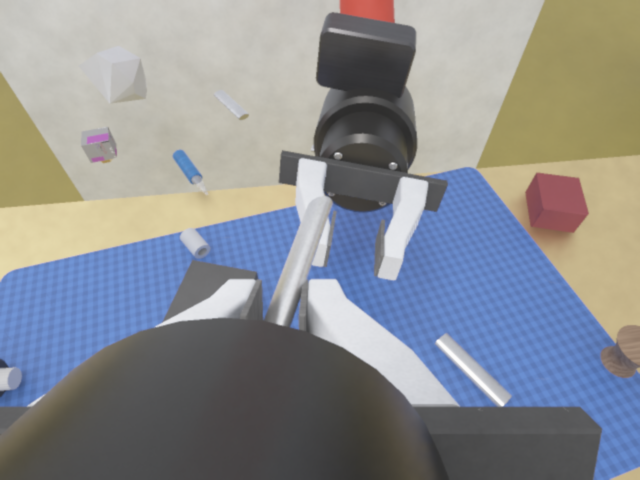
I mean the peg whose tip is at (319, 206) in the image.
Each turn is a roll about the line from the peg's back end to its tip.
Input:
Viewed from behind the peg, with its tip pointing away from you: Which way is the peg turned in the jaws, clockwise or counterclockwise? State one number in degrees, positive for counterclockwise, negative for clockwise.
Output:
-29
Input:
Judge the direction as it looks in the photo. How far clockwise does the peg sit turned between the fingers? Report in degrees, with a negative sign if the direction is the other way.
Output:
+29
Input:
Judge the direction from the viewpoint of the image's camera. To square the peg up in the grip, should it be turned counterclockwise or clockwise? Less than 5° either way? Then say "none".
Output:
Counterclockwise
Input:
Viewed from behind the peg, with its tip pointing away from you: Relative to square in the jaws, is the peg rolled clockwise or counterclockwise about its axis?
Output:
Clockwise
